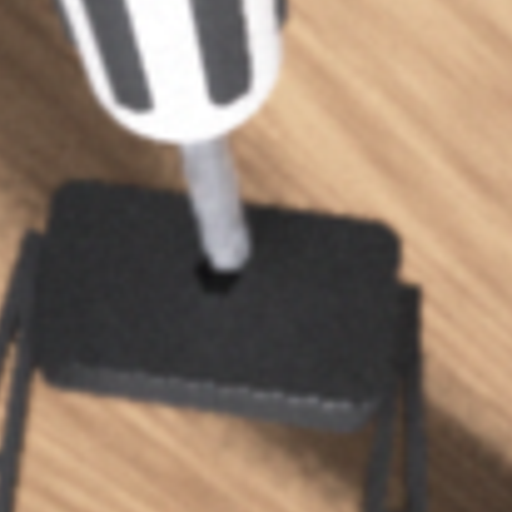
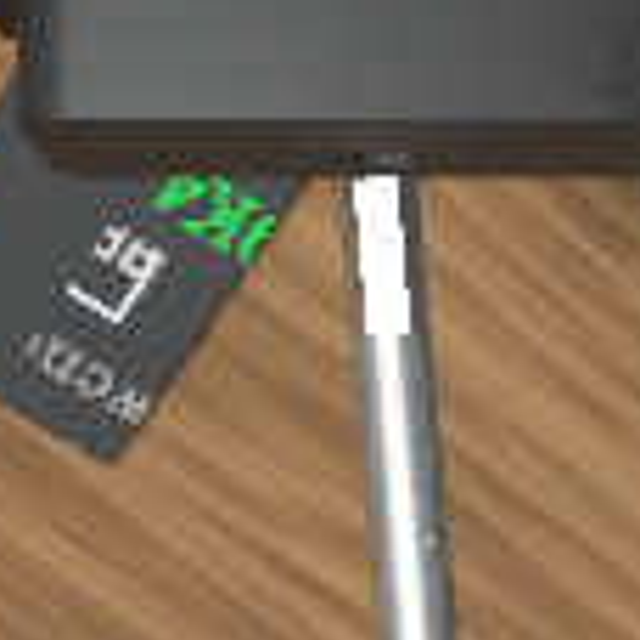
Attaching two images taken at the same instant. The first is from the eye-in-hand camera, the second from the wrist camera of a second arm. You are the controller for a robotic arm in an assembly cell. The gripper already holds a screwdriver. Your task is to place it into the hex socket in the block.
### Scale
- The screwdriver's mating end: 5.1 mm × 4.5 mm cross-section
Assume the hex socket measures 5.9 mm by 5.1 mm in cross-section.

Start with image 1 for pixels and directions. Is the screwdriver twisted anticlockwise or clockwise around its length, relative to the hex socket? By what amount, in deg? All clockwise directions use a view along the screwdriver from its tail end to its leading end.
Hard to tell from this view: somewhere between 18 degrees clockwise and 11 degrees anticlockwise. I'd look again from closer, or from another side.

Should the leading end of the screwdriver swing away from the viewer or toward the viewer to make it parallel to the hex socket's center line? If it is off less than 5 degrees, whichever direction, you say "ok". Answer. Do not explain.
ok

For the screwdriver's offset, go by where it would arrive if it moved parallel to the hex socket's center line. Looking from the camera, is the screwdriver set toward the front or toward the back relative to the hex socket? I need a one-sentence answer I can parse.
It is set toward the back.

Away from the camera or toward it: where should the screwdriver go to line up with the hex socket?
Toward it

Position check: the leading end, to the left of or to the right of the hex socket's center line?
Right

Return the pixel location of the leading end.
[228, 252]

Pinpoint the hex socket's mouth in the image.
[218, 273]

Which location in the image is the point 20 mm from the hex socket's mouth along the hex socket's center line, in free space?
[222, 227]

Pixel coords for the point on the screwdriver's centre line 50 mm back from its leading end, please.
[197, 110]

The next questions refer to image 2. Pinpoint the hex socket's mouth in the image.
[390, 158]

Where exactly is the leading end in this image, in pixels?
[377, 179]

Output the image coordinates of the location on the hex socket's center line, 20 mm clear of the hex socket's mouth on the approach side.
[391, 479]

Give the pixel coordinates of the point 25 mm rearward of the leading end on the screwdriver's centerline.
[412, 574]

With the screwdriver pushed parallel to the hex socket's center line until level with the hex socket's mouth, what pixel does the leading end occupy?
[377, 164]

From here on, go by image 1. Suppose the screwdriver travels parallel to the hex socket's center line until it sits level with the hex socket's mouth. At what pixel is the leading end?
[227, 254]

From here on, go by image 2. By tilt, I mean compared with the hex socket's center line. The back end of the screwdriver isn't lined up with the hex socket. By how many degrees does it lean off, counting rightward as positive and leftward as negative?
+5°

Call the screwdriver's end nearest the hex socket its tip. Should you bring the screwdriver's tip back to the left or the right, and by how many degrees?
The right, 5°
